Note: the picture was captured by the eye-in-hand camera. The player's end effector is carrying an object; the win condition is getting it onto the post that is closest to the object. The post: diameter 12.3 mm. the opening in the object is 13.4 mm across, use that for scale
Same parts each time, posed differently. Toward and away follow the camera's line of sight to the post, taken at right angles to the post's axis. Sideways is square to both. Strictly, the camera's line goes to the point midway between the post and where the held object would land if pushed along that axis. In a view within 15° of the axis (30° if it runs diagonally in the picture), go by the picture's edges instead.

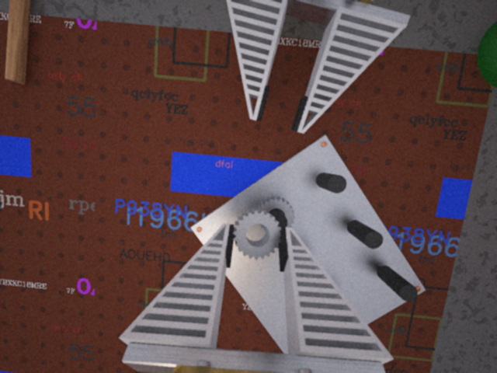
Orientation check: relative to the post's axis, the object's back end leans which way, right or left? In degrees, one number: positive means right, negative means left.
+7

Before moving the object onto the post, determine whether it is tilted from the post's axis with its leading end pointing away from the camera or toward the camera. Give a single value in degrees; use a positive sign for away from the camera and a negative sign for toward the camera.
+4

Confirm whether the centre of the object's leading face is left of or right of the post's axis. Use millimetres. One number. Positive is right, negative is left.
-16

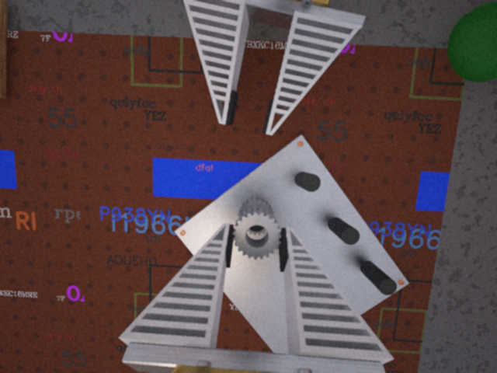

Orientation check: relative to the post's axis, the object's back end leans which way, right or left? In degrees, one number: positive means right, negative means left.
0

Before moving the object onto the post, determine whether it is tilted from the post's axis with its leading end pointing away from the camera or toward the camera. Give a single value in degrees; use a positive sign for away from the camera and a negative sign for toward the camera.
0

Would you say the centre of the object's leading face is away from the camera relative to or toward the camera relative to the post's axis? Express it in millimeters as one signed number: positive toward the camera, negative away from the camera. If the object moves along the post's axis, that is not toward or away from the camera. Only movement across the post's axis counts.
0

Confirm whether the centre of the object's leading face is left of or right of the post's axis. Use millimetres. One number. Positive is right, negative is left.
0

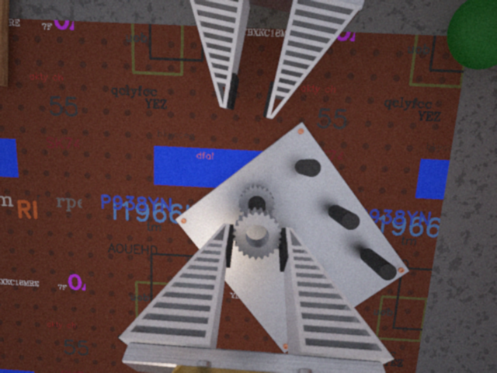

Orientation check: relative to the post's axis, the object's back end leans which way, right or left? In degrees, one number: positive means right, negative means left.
+2

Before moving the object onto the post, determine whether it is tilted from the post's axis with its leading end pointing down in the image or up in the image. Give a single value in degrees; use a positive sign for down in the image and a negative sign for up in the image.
0

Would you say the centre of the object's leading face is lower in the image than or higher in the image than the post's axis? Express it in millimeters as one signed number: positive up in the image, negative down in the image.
-10

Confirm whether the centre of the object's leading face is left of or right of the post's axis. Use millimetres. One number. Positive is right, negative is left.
-1

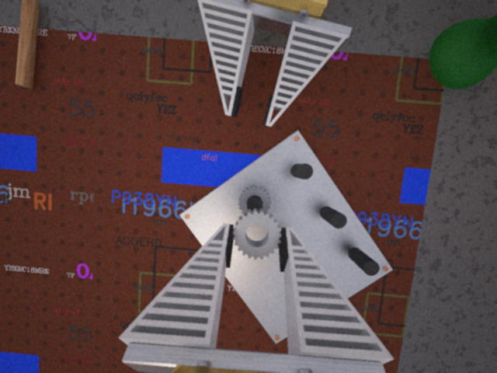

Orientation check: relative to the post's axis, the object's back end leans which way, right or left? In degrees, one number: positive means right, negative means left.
0

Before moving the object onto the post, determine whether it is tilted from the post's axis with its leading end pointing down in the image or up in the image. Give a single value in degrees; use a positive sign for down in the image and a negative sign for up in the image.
+4

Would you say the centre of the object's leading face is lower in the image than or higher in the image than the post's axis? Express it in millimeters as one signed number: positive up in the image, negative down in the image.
-9

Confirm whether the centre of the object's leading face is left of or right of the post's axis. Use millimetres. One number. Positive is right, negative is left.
+1

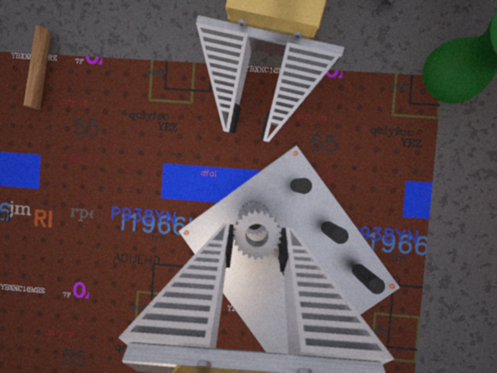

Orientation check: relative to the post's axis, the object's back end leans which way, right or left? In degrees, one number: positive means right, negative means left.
+1

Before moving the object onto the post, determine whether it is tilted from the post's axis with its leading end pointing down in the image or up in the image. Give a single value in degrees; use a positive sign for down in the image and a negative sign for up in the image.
0

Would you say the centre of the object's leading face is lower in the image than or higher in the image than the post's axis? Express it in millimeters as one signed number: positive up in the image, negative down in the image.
0

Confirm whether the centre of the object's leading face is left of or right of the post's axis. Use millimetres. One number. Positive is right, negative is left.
+2

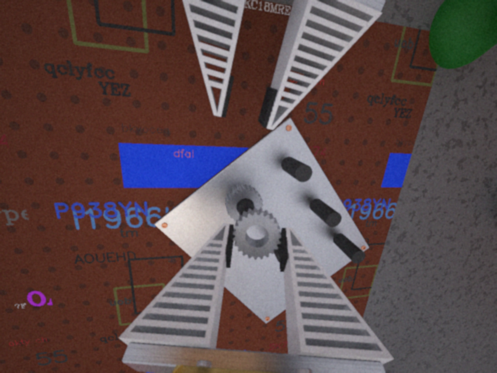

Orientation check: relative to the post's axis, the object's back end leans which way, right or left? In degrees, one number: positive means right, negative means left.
-7

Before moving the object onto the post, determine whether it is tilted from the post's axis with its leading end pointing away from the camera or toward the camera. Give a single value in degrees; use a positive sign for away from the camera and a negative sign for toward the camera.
+16

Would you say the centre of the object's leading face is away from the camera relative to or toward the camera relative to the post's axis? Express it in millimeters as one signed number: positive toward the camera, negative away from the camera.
-4

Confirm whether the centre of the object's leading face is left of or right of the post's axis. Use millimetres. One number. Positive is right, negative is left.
+1
